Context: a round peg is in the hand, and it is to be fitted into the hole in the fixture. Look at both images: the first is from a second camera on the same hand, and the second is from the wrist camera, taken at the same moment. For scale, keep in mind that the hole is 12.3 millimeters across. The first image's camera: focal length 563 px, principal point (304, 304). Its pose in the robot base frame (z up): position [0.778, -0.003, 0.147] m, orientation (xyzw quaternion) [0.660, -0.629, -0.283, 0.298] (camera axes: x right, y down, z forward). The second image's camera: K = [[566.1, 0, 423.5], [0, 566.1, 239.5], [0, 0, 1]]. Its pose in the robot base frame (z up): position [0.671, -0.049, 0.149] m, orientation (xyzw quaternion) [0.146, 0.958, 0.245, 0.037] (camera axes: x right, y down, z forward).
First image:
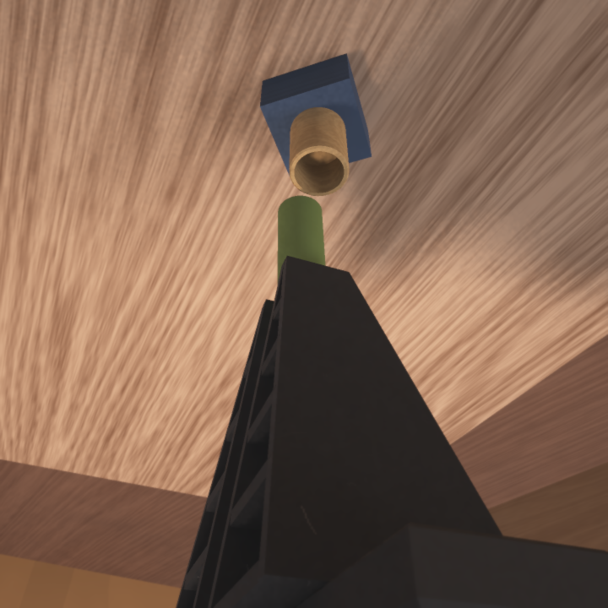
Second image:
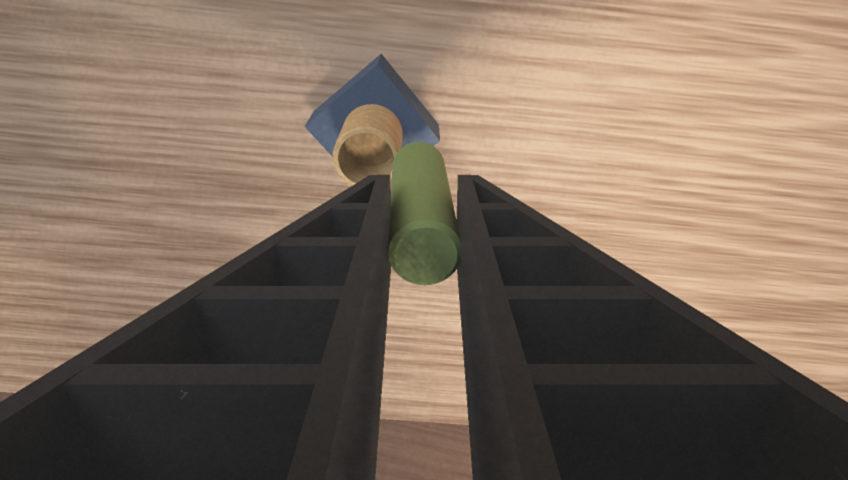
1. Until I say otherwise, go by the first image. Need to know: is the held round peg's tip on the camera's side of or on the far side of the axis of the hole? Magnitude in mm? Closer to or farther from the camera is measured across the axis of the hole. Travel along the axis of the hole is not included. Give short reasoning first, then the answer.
The first image: tip at (299, 210), hole at (319, 172)
The second image: tip at (418, 165), hole at (366, 159)
Let g be the gap along the axis, d the offset away from the first image's camera, and s the offset to the right in the first image
s ≈ -4.9 mm
In the first image it looks 9.2 mm out along the axis: 0.58 g + 0.81 d + 0.02 s = 9.2
In the second image it looks -1.7 mm out along the axis: 0.36 g - 0.56 d - 0.74 s = -1.7
Solving: g = 1.4 mm, d = 10.4 mm
Final answer: Far side, 10.4 mm
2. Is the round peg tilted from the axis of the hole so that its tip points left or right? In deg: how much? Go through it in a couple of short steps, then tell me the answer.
Tip at (299, 210)
10 mm back along its center line: (300, 237)
If it were straight, that would be at (299, 236)
The difference has a component of 1.0 px right
At about 4.06 px/mm, that's 1.0 / 4.06 = 0.2 mm
Its rear end leans asin(0.2 / 10) = 1° that way, so its tip points left
Final answer: Left, 1°
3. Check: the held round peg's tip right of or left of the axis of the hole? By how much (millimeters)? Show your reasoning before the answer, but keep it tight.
Tip at (299, 210), hole at (319, 172)
Gap along the axis ≈ 1.4 mm
Pushed straight in, it lands at (299, 206)
Its miss has a component of 19.5 px left
Scale that way ≈ 3.97 px/mm
Offset = 19.5 / 3.97 = 4.9 mm
Final answer: Left, 4.9 mm
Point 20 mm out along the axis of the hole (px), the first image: (320, 226)
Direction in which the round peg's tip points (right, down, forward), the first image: [-0.02, -0.78, 0.63]
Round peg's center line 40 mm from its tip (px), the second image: (425, 251)
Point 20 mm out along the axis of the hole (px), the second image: (356, 197)
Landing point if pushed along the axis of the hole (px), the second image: (418, 163)
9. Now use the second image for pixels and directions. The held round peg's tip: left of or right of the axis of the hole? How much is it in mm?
Right, 11.5 mm
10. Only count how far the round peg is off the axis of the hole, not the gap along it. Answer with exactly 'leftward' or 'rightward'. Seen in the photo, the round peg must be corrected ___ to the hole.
leftward
